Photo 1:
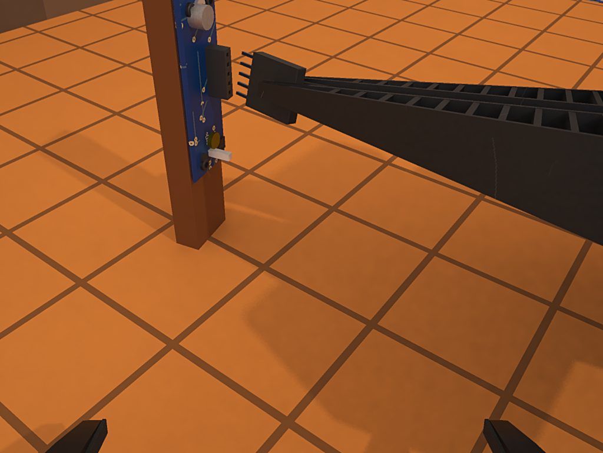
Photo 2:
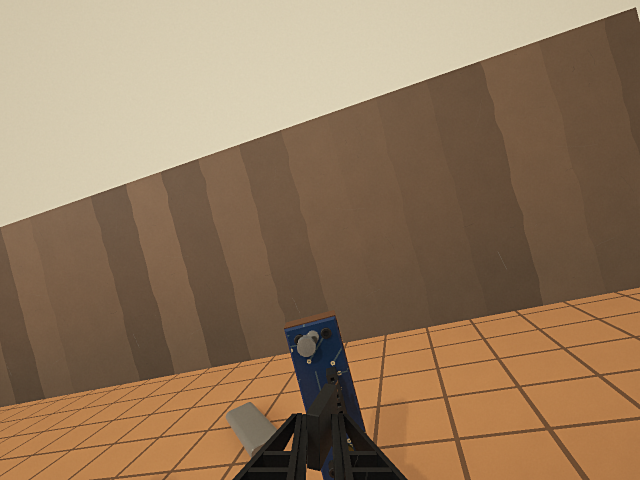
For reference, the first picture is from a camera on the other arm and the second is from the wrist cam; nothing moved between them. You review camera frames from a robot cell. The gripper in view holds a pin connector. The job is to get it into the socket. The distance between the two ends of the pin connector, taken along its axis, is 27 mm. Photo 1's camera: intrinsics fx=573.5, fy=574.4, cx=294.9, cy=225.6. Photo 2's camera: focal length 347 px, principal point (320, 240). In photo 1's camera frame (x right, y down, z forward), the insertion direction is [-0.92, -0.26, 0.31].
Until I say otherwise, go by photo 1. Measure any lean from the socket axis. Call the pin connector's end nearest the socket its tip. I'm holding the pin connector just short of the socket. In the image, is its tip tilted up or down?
Up

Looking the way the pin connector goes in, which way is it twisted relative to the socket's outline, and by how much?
Clockwise, 15°

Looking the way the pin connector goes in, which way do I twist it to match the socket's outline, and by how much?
Counterclockwise, 15°

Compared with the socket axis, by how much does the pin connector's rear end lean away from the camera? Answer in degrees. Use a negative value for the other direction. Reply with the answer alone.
-18

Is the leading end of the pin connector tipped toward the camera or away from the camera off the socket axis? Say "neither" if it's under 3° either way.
Away

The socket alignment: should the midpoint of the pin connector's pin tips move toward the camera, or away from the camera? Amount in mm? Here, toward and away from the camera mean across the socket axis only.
0.6 mm away

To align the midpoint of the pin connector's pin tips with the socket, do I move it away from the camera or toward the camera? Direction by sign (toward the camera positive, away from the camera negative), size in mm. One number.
-0.6

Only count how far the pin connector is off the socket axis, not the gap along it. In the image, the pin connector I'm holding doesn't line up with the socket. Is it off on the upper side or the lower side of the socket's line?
upper
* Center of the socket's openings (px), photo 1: (228, 74)
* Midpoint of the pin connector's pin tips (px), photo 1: (239, 73)
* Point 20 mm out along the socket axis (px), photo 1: (280, 84)
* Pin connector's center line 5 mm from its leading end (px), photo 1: (249, 77)
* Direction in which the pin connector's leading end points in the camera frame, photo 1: [-0.73, -0.43, 0.53]
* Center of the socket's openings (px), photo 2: (336, 396)
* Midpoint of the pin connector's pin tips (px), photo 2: (336, 398)
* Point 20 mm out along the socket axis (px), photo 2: (339, 422)
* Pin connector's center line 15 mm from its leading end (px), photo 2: (324, 420)
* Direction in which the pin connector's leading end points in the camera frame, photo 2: [0.32, -0.08, 0.94]
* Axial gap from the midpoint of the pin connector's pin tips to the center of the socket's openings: 4.5 mm
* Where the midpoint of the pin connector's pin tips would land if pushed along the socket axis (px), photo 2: (336, 393)
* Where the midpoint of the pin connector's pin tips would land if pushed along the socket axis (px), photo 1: (228, 70)

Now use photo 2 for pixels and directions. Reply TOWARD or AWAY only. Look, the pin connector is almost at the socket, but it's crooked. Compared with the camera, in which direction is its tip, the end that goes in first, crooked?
TOWARD

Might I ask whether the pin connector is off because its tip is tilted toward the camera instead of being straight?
Yes
